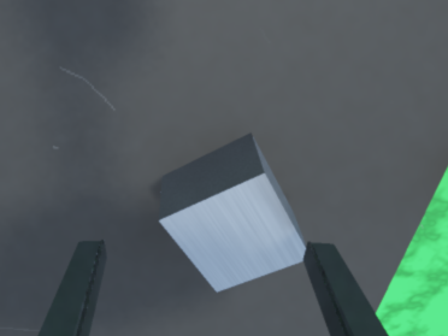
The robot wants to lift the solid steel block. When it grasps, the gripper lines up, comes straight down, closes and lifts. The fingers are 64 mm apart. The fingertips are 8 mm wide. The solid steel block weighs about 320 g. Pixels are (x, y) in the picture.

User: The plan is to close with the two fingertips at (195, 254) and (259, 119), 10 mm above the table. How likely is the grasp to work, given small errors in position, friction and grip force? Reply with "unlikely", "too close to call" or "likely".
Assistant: too close to call
